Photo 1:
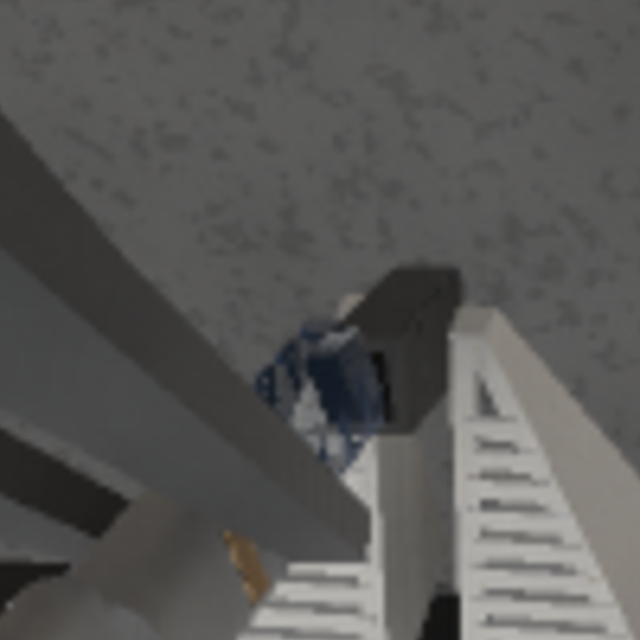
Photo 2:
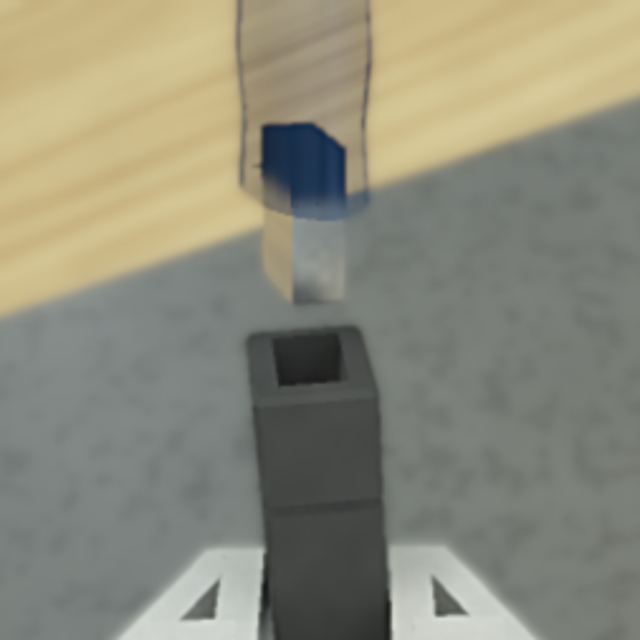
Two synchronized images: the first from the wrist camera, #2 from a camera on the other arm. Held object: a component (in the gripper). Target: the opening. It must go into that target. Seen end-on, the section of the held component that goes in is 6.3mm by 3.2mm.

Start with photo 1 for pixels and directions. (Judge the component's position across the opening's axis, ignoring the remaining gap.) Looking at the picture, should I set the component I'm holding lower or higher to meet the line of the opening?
lower
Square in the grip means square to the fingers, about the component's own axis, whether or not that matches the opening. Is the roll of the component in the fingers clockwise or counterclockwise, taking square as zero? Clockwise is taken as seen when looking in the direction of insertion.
counterclockwise
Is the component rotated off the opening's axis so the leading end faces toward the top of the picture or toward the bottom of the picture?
down
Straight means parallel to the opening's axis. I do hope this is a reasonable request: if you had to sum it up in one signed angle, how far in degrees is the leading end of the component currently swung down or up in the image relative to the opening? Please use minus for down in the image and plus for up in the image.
-2°
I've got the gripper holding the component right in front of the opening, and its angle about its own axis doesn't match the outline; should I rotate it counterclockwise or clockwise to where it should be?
Rotate it 13° clockwise.
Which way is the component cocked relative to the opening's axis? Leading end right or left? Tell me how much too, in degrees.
4° left
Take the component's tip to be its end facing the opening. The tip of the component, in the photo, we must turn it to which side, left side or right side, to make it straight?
right
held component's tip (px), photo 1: (354, 362)
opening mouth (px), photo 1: (368, 386)
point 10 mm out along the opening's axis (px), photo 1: (336, 422)
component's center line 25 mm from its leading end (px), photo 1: (285, 446)
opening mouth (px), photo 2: (309, 358)
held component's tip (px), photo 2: (302, 288)
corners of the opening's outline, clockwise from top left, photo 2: (271, 337), (337, 332), (349, 381), (278, 386)
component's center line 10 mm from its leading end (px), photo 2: (302, 113)
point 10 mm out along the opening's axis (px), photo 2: (297, 187)
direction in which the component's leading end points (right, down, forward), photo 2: [-0.04, 0.85, 0.53]
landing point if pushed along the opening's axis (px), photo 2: (306, 335)
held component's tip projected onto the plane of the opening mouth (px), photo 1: (363, 352)
